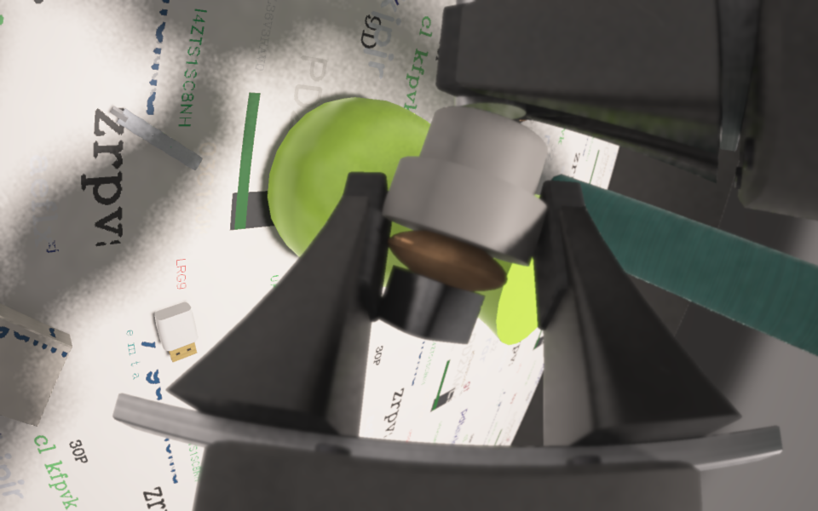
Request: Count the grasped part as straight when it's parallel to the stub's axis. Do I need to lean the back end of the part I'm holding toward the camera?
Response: No.
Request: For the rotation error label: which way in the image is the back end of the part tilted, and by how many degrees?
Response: Left, 16°
